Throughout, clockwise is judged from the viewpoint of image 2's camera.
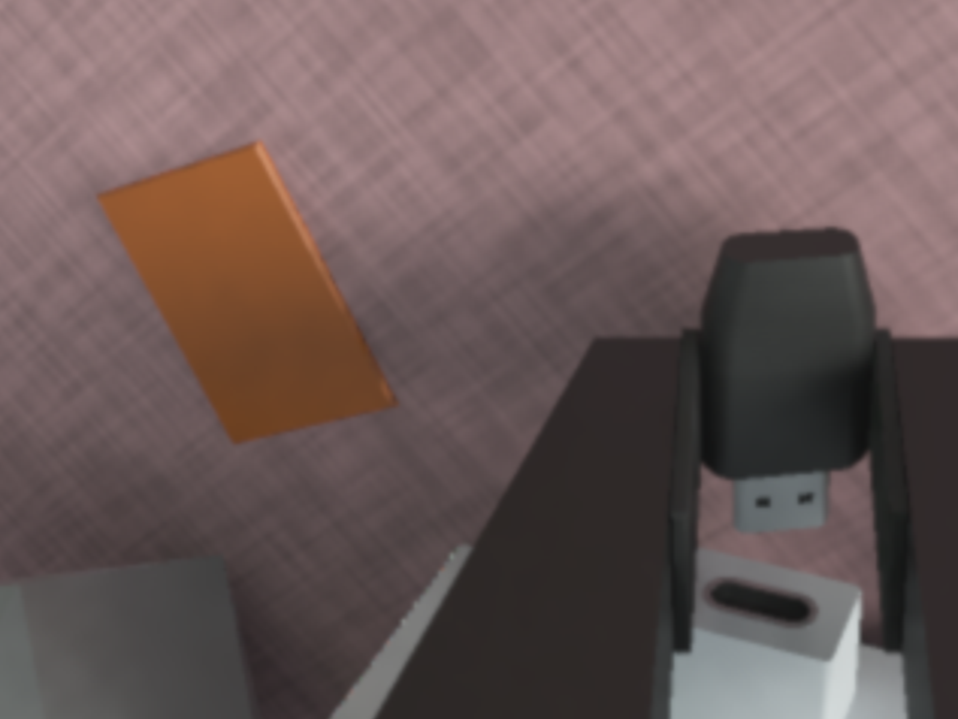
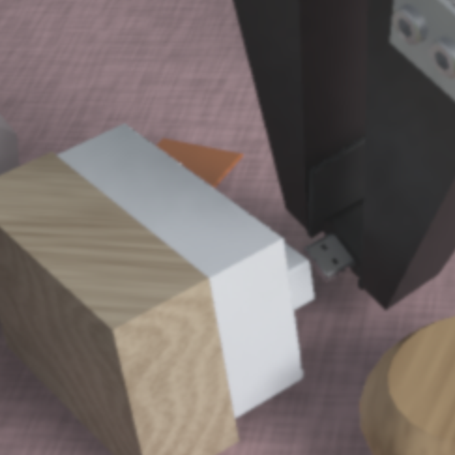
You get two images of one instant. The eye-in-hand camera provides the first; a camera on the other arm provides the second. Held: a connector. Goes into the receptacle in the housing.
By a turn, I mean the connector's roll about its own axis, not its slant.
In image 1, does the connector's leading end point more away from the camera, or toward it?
away
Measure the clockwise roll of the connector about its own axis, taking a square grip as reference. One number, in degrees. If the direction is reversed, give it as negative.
+10.3
